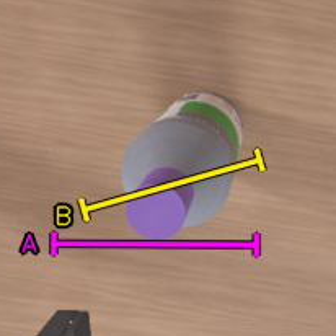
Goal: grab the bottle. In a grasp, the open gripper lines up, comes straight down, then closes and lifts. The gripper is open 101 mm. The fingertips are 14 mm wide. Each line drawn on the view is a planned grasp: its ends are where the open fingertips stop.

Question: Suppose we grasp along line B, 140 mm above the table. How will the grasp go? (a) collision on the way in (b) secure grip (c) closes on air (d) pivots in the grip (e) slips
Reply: b
